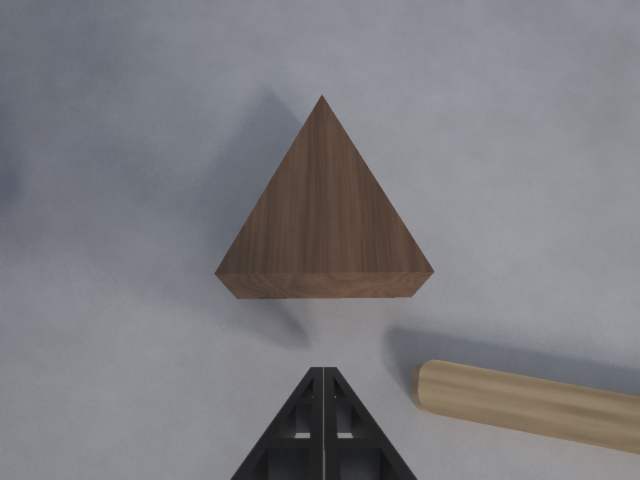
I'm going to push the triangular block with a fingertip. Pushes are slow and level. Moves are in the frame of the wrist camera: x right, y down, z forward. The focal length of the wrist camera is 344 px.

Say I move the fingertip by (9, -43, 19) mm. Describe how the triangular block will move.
It slides, and turns counterclockwise by about 10° (seen from above).

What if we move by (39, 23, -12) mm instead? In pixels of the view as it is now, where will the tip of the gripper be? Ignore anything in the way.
(441, 458)

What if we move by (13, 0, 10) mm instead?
(356, 363)
